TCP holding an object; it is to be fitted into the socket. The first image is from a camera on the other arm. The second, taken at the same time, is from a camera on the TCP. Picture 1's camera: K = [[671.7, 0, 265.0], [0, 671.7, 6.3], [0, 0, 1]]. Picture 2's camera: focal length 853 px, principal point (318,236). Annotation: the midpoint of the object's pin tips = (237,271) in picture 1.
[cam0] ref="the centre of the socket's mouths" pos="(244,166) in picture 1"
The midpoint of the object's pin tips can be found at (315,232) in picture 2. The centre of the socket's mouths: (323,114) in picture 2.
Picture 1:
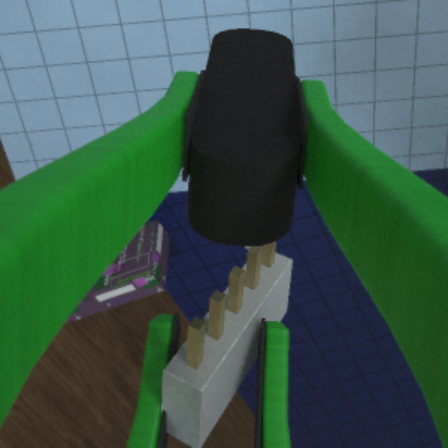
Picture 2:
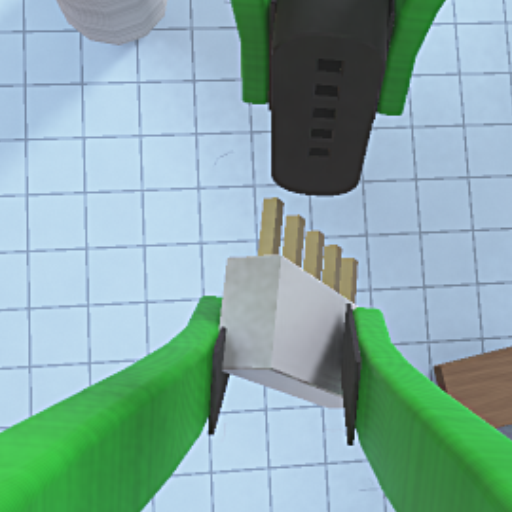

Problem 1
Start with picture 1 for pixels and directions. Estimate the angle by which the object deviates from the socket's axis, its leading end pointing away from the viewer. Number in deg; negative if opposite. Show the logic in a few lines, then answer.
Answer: Leading end at (237,271)
20 mm back along its center line: (232,342)
If it were straight, that would be at (232,346)
The difference has a component of 3.9 px away from the viewer
At about 3.57 px/mm, that's 3.9 / 3.57 = 1.1 mm
Its rear end leans asin(1.1 / 20) = 3° that way, so its leading end points toward the viewer
Final answer: -3
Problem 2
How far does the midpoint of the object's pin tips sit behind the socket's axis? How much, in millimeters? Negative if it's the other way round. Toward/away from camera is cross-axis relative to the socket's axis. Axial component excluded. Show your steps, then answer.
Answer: Picture 1: leading end at (237,271), socket at (244,166)
Picture 2: leading end at (315,232), socket at (323,114)
Let g be the gap along the axis, d the offset away from picture 1's camera, and s the offset to the right in picture 1
s ≈ 0.0 mm
In picture 1 it looks 21.7 mm out along the axis: 0.85 g - 0.52 d = 21.7
In picture 2 it looks 20.0 mm out along the axis: 0.87 g + 0.49 d + 0.01 s = 20.0
Solving: g = 24.2 mm, d = -2.2 mm
Final answer: -2.2
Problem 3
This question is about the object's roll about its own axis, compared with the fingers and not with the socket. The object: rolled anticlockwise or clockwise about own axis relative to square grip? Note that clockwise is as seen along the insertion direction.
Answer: Anticlockwise
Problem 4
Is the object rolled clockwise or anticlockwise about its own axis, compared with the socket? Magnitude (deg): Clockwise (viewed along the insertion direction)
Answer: 26° anticlockwise
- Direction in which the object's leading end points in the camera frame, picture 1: [0.08, -0.93, -0.36]
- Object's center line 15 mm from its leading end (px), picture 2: (308,318)
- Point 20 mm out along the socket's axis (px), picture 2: (316,215)
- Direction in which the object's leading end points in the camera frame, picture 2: [0.07, -0.95, 0.31]
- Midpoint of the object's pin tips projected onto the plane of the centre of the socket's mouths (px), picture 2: (324,108)
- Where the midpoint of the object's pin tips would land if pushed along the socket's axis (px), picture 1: (244,172)
